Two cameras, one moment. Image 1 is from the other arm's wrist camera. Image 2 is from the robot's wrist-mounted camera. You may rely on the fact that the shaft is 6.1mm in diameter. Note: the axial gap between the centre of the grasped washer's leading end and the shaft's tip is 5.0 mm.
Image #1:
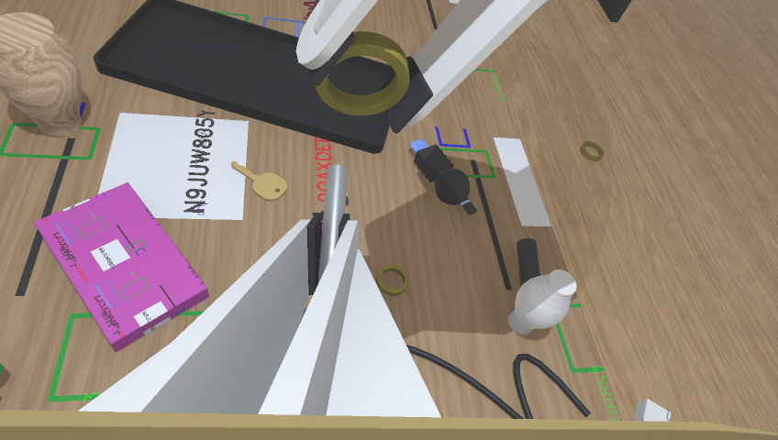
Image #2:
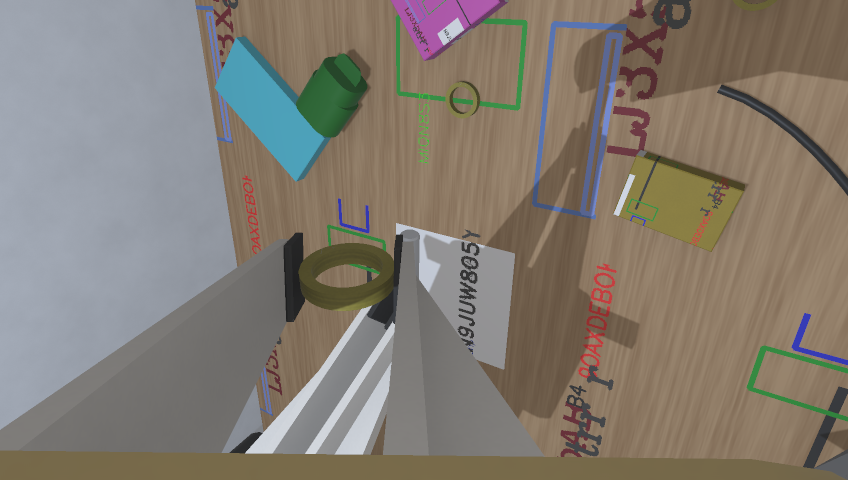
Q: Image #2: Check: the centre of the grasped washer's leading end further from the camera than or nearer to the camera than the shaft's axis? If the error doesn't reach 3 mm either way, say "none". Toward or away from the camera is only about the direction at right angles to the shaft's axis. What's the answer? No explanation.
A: nearer
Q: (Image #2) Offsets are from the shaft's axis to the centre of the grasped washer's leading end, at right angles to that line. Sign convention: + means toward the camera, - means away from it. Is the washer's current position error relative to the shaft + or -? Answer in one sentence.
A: The error is +.
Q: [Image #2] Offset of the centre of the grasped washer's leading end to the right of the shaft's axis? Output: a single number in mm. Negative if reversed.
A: -17.2
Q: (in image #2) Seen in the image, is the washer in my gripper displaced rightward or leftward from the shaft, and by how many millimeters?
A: Leftward, 17.2 mm
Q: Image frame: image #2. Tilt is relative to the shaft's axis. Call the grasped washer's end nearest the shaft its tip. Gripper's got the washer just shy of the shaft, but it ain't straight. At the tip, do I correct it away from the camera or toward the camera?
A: Away
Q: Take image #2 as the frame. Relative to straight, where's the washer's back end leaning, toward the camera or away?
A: It's leaning away from the camera.
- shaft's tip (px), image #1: (337, 168)
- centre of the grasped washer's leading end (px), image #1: (362, 83)
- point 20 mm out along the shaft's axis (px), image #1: (341, 115)
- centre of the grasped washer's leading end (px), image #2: (348, 283)
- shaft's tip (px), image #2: (409, 234)
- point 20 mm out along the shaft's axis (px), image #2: (410, 175)
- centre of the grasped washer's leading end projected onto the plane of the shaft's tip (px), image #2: (349, 297)
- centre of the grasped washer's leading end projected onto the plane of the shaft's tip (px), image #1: (361, 99)
